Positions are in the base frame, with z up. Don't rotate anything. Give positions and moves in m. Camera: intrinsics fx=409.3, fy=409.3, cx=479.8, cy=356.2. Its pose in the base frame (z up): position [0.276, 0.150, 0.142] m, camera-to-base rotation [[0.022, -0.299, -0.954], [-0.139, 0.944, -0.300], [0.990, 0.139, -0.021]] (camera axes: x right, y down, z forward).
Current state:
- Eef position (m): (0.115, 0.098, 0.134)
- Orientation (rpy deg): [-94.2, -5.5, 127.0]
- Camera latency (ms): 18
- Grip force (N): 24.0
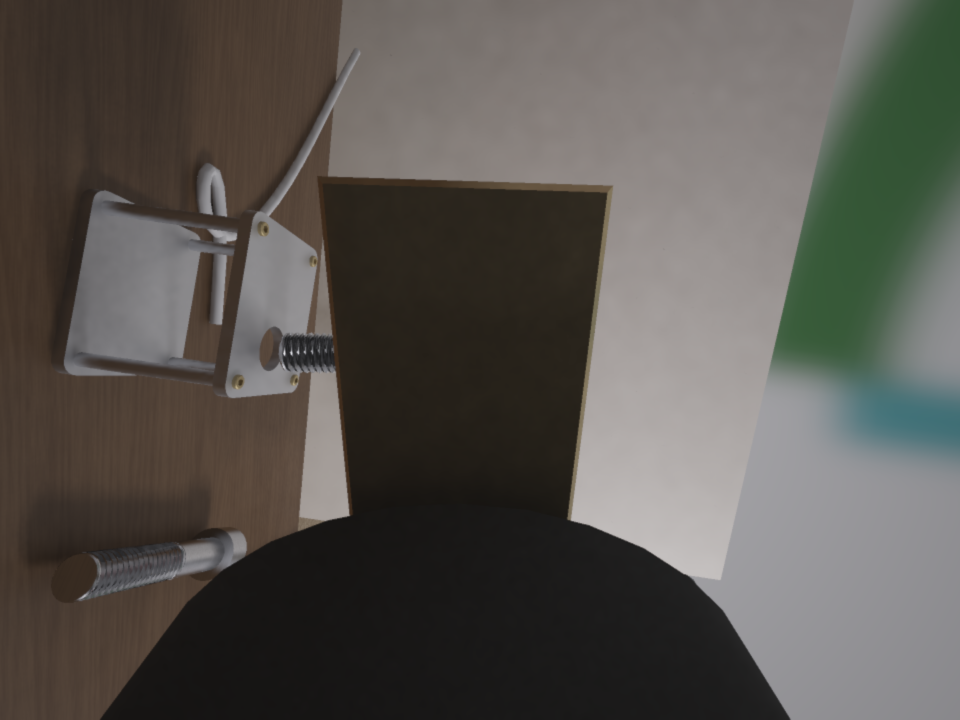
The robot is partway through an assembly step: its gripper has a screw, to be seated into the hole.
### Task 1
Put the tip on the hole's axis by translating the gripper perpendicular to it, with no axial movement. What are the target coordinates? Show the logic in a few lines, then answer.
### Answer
Now at (0.115, 0.098, 0.134)
Move by (0.002, 0.000, 0.000)
x: 0.115 + 0.002 = 0.117
y: 0.098 + 0.000 = 0.098
z: 0.134 + 0.000 = 0.134
=> (0.117, 0.098, 0.134)
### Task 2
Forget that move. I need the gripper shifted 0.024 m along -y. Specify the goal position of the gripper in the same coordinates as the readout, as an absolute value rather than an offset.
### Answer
(0.115, 0.074, 0.134)
